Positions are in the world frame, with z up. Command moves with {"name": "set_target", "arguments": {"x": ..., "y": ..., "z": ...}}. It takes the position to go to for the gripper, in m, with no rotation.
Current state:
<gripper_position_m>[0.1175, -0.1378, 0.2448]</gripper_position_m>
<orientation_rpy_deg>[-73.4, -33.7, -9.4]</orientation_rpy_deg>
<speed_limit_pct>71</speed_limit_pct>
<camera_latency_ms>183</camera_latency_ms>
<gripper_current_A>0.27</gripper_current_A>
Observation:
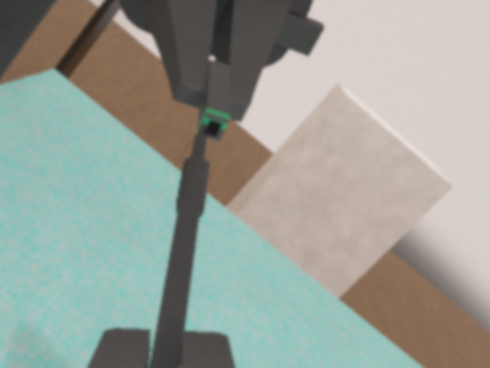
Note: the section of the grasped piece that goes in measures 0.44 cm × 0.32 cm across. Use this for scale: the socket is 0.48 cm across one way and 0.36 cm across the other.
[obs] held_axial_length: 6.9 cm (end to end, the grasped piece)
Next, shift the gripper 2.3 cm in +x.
{"name": "set_target", "arguments": {"x": 0.1405, "y": -0.1378, "z": 0.2448}}
